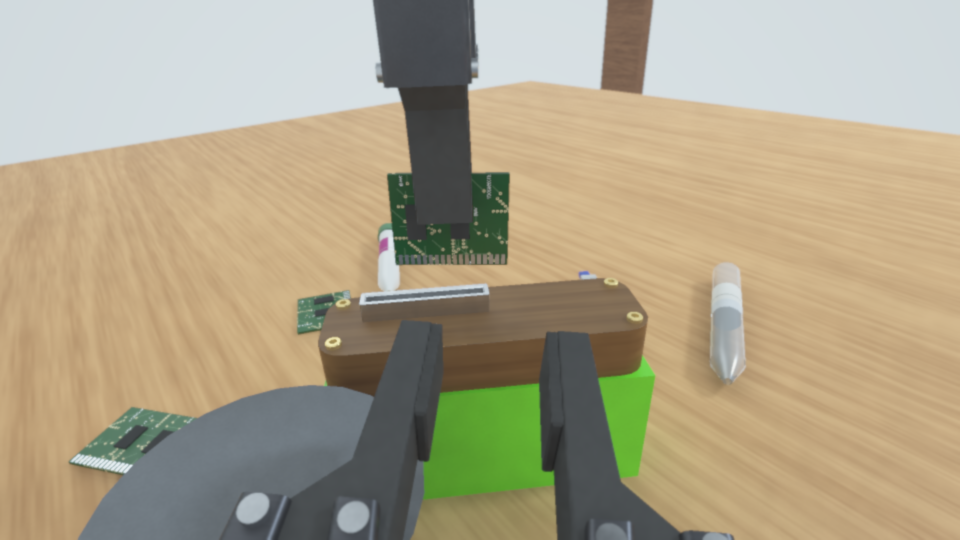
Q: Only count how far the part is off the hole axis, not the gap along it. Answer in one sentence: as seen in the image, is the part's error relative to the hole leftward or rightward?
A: Its error is rightward.
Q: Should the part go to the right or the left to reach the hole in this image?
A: The left
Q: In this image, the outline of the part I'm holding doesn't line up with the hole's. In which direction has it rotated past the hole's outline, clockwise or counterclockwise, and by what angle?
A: Clockwise, 6.0°.
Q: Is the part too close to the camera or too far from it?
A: Too far
